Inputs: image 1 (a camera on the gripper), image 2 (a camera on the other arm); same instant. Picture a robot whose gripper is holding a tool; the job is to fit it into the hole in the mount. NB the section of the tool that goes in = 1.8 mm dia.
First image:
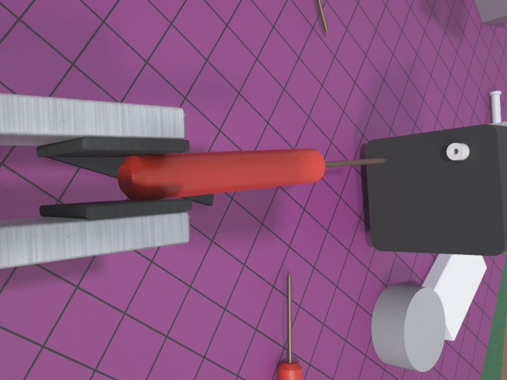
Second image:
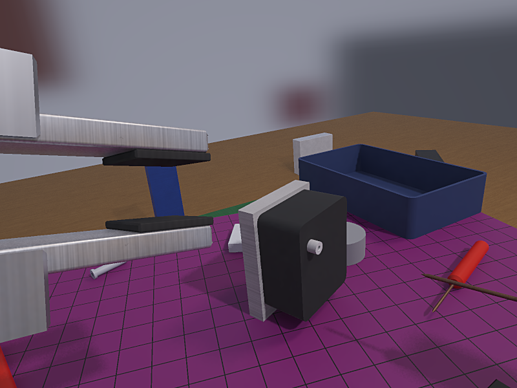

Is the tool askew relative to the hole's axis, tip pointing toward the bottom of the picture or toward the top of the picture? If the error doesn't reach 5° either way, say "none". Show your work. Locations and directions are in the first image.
Tip at (385, 160)
50 mm back along its center line: (285, 167)
If it were straight, that would be at (285, 160)
The difference has a component of 6.4 px toward the bottom of the picture
At about 3.65 px/mm, that's 6.4 / 3.65 = 1.8 mm
Its tail end leans asin(1.8 / 50) = 2° that way, so its tip points toward the top of the picture
=> none
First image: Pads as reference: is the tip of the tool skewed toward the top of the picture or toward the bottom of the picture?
up
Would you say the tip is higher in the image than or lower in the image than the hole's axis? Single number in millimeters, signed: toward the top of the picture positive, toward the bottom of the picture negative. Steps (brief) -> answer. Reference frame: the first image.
Tip at (385, 160), hole at (454, 151)
Gap along the axis ≈ 51.2 mm
Pushed straight in, it lands at (455, 159)
Its miss has a component of 8.1 px toward the bottom of the picture
Scale that way ≈ 2.45 px/mm
Offset = 8.1 / 2.45 = 3.3 mm
=> -3.3
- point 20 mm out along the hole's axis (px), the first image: (430, 151)
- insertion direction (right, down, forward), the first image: [0.73, -0.04, 0.68]
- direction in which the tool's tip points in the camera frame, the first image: [0.73, -0.08, 0.68]
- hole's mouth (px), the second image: (319, 248)
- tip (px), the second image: (421, 274)
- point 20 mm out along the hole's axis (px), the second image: (353, 258)
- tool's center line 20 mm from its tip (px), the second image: (470, 287)
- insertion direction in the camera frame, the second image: [-0.77, -0.17, 0.62]
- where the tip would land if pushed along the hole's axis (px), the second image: (322, 245)
